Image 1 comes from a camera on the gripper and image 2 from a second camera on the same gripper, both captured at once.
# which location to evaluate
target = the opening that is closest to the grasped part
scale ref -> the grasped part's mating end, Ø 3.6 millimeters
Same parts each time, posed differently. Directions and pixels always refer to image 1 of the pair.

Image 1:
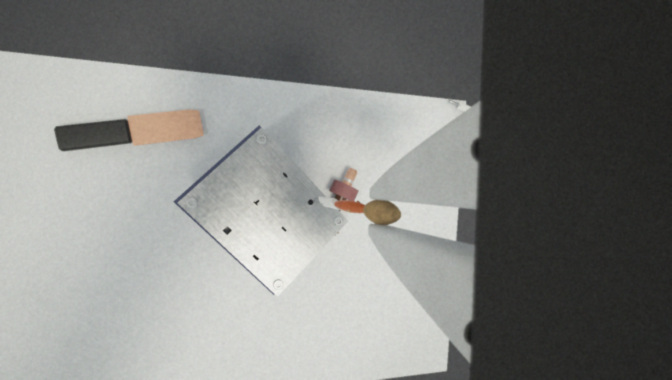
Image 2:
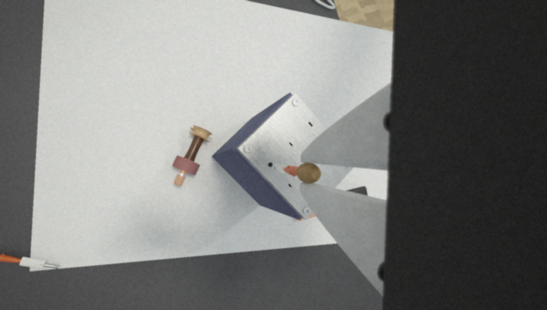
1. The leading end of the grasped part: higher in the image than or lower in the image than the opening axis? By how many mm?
1.7 mm higher

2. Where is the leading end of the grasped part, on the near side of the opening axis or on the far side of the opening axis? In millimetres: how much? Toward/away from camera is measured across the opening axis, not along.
0.8 mm to the near side

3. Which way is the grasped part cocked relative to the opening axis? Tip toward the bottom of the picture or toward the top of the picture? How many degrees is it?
1° up

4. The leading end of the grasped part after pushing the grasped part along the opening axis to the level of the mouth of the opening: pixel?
(310, 199)

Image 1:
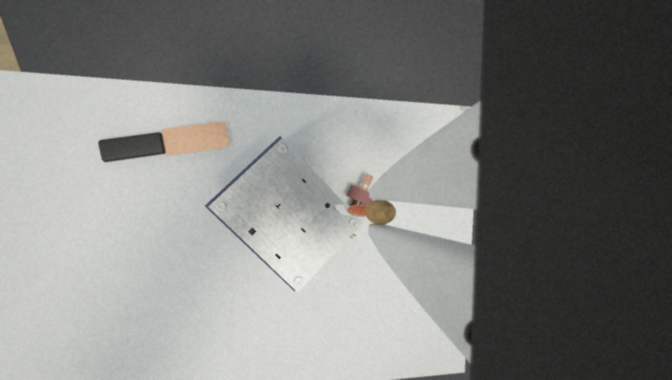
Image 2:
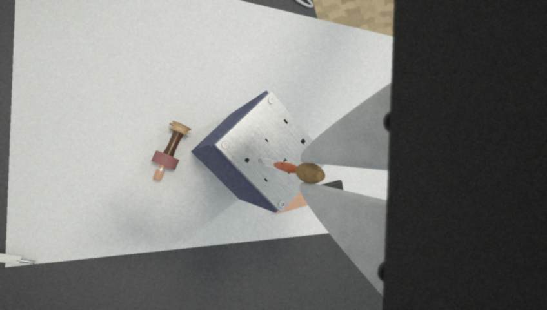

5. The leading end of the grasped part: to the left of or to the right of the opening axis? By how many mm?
2.7 mm left

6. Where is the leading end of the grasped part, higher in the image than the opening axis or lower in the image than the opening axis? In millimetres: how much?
1.1 mm lower

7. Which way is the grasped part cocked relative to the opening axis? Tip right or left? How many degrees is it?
2° right

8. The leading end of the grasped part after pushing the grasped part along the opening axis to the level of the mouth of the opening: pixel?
(323, 207)

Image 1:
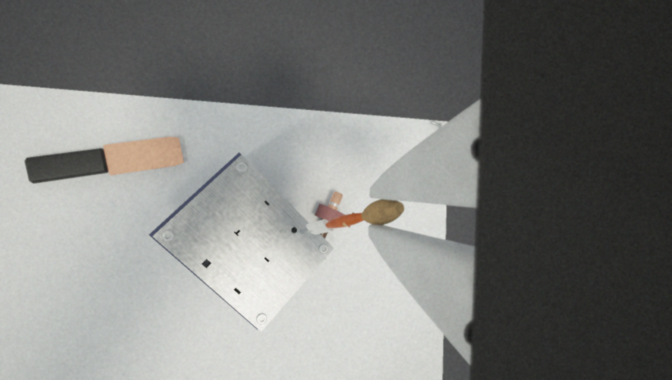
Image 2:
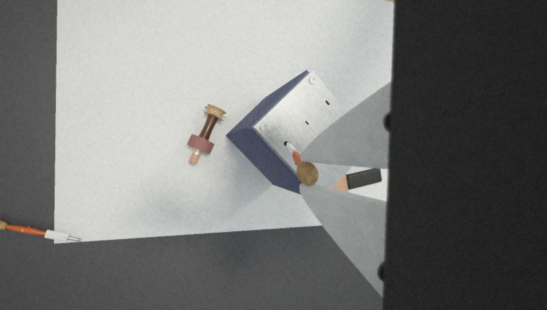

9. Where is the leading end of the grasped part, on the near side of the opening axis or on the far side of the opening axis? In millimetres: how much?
1.6 mm to the far side

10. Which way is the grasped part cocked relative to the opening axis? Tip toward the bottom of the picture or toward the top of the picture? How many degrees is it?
11° down

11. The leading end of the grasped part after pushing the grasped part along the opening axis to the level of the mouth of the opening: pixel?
(296, 230)

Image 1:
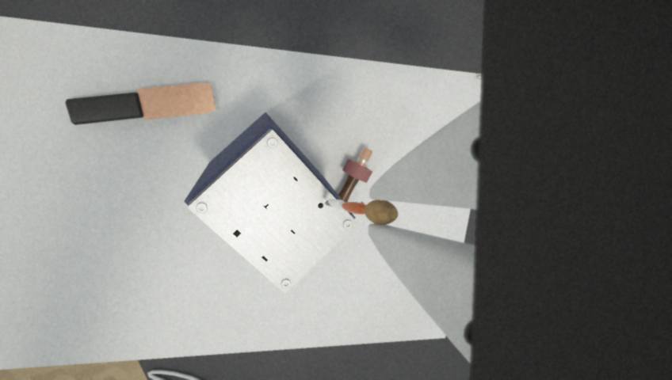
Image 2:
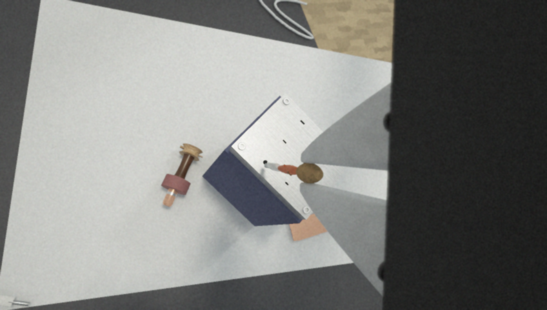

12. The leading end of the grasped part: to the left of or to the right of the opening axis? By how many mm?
2.3 mm right

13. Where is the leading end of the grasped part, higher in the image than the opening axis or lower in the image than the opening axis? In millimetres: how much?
3.7 mm higher

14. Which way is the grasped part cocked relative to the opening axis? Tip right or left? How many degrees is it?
1° left

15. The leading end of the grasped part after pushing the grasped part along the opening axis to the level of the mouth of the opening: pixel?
(324, 199)
